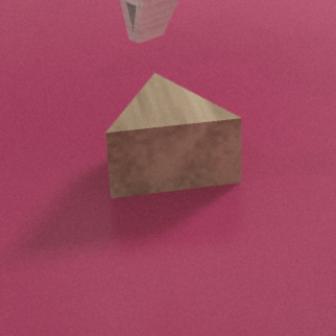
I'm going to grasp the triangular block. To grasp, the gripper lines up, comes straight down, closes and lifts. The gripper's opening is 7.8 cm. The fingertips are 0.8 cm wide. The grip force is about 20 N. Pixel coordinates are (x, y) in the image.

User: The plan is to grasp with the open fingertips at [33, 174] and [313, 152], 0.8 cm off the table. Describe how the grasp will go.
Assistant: It's held firmly, and lifts cleanly.
